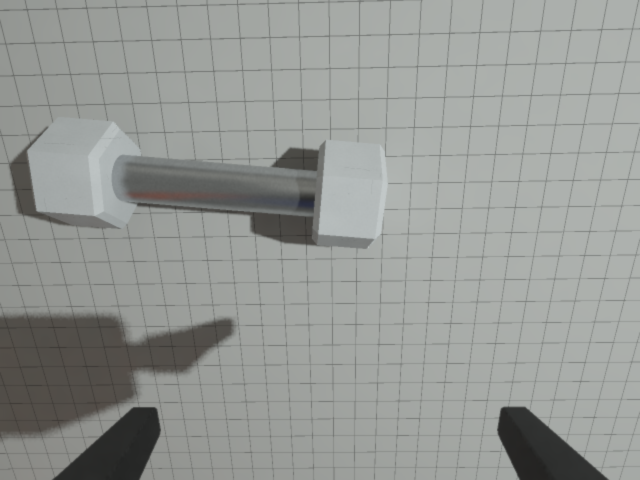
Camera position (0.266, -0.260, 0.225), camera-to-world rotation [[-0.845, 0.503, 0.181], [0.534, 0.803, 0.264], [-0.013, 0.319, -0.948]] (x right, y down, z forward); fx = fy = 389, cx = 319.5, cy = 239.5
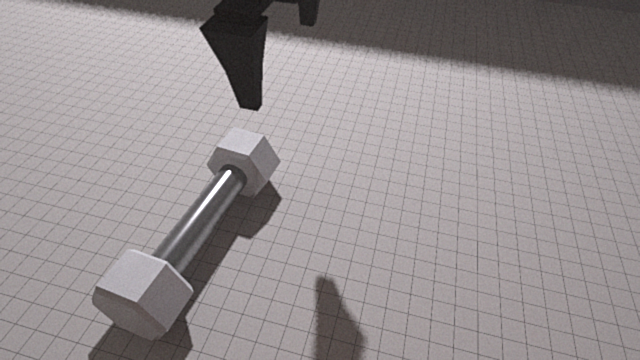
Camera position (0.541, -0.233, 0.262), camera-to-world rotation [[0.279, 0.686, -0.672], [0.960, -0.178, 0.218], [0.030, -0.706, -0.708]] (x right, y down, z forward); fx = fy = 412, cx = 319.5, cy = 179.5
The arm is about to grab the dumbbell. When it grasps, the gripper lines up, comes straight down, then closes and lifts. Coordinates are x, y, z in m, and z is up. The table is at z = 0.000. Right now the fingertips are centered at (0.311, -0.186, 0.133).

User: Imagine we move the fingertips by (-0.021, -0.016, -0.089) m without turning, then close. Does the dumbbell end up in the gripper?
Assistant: No.

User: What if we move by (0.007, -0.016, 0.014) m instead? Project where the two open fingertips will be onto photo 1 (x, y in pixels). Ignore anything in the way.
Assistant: (76, 426) and (469, 426)

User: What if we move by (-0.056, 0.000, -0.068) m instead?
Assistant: (320, 247) and (552, 246)

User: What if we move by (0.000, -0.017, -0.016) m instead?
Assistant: (145, 346) and (455, 345)

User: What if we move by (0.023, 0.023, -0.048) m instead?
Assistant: (195, 394) and (423, 393)

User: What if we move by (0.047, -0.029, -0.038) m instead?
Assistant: (59, 344) and (314, 344)

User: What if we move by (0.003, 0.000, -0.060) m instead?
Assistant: (208, 320) and (435, 319)
